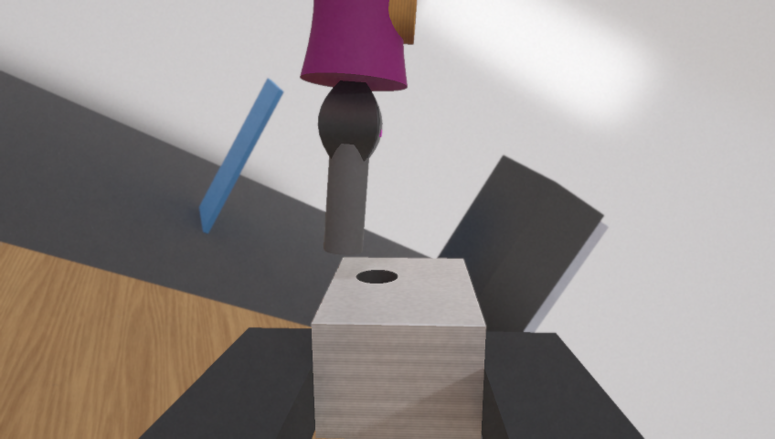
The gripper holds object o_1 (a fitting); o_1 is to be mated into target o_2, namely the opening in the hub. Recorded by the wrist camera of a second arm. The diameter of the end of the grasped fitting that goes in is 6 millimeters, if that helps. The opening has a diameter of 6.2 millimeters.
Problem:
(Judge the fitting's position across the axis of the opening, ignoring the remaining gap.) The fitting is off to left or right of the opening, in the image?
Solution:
Left
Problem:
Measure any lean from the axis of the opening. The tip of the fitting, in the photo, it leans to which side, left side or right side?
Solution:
left
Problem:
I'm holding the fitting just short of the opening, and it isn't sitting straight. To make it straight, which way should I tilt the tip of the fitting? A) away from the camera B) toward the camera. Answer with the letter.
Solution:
A
